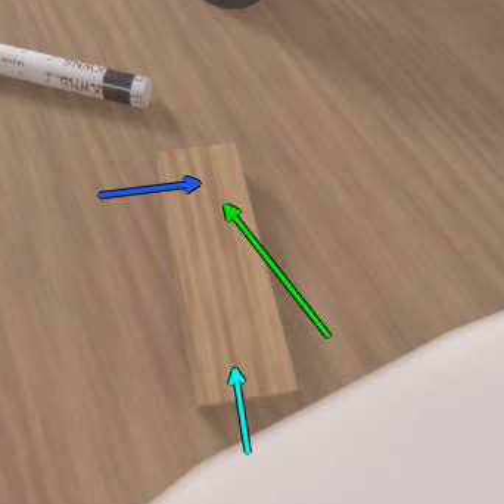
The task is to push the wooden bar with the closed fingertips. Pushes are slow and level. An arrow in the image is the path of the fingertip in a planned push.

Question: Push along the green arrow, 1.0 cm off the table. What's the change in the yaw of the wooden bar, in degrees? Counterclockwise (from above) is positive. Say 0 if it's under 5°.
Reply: 9
